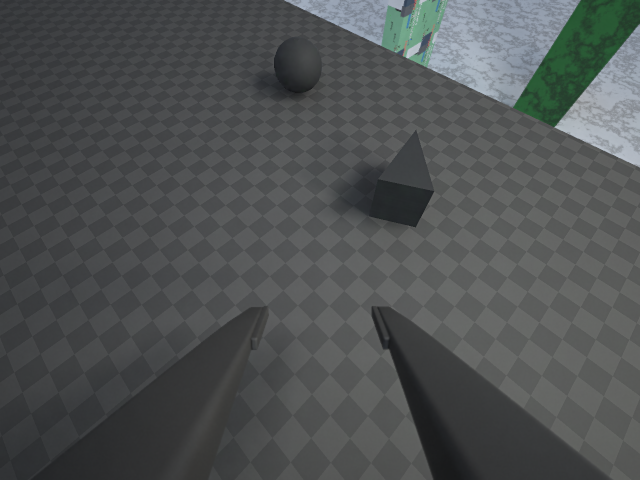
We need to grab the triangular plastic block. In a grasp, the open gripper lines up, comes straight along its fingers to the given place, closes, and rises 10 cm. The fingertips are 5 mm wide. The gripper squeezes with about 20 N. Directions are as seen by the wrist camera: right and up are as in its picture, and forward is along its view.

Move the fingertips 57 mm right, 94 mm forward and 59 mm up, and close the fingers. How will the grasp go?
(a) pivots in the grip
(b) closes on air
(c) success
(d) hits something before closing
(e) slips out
c

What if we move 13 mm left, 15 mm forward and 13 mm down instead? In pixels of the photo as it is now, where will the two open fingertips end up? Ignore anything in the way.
(248, 329) and (340, 328)

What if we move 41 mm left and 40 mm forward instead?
(211, 294) and (289, 293)

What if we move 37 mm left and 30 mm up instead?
(185, 243) and (288, 243)

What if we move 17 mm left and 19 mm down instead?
(231, 352) and (334, 352)

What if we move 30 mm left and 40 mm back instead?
(149, 342) and (297, 341)

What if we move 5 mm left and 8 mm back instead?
(253, 315) and (362, 314)

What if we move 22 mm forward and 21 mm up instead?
(276, 260) and (363, 260)
